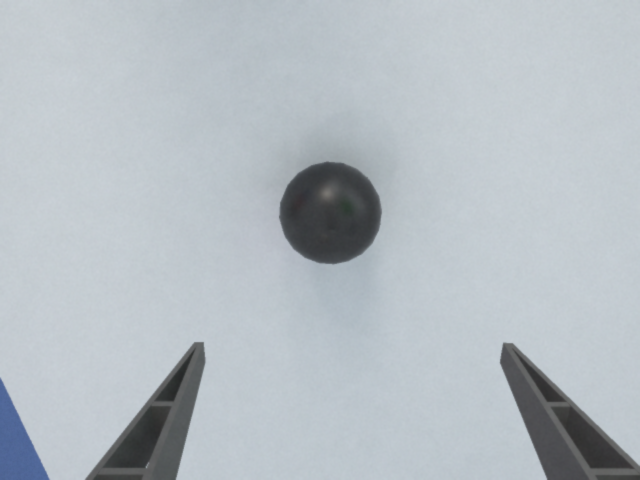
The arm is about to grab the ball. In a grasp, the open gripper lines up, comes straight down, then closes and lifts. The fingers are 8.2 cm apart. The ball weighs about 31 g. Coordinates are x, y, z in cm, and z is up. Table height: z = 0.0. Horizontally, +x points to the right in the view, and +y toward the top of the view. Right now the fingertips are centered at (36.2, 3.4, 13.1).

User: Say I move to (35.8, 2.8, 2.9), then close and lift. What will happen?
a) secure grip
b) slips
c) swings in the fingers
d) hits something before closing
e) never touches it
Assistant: a

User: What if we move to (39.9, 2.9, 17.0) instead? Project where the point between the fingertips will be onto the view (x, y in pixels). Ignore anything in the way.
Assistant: (531, 477)

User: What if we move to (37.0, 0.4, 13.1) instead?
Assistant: (374, 435)

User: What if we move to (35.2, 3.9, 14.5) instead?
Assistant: (315, 370)

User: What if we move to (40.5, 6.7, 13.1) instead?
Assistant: (524, 246)
